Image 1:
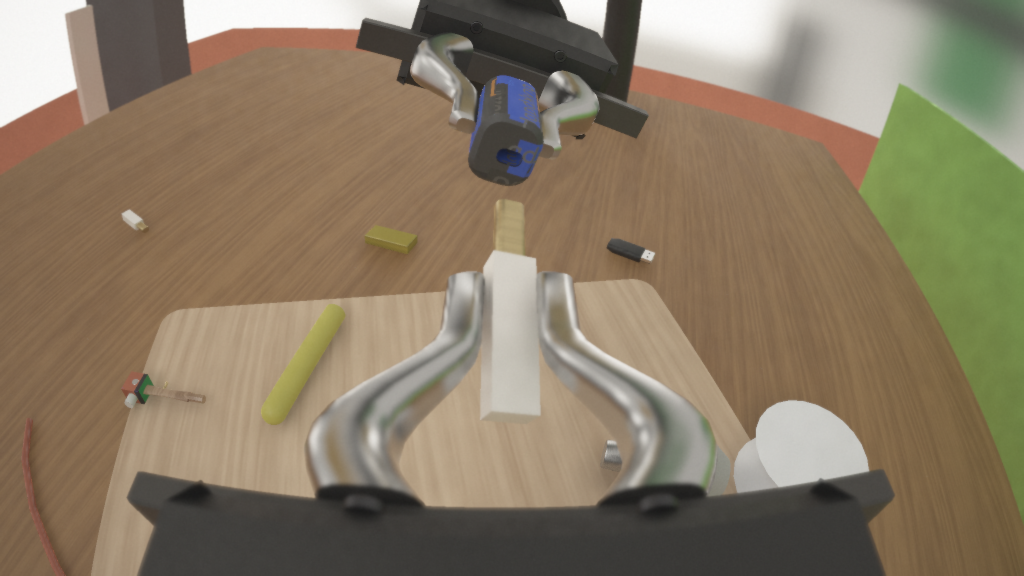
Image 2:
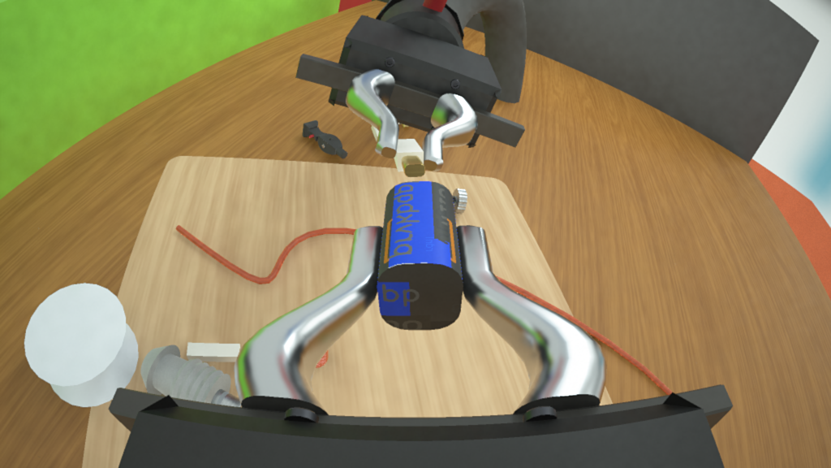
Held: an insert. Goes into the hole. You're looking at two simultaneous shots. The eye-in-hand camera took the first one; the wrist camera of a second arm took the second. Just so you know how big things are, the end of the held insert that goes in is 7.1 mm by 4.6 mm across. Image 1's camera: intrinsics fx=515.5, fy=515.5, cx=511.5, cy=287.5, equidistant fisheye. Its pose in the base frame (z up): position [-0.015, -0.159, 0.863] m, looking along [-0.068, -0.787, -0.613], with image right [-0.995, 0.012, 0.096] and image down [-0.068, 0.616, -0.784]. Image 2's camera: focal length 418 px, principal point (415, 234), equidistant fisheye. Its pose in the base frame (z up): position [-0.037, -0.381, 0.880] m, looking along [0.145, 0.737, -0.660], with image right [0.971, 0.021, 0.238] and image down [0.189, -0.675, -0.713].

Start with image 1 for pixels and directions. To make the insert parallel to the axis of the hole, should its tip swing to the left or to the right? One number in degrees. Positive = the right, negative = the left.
0
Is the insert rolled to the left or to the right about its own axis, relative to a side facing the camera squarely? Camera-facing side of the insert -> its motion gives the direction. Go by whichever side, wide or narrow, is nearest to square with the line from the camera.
right
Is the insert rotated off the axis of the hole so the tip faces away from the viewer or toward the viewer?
toward
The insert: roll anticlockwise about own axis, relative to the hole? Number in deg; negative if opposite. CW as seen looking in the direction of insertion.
0
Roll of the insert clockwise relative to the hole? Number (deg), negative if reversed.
0
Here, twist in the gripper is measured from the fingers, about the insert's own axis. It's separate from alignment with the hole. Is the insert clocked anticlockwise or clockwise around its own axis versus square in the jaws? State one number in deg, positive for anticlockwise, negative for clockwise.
-20
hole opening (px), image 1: (509, 157)
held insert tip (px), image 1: (509, 206)
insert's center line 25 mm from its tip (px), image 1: (509, 300)
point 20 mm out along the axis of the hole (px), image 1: (509, 195)
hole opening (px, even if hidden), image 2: (414, 213)
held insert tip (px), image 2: (414, 170)
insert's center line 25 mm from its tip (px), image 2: (408, 157)
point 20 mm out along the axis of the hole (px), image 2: (414, 177)
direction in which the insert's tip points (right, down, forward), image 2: [0.10, 0.36, -0.93]
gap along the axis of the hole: 24.5 mm
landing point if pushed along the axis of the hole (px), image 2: (414, 213)
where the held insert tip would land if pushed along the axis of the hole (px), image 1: (509, 157)
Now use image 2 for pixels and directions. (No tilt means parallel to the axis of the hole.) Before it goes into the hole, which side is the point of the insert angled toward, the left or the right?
It's angled toward the right.
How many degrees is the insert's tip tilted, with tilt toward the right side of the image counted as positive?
6°
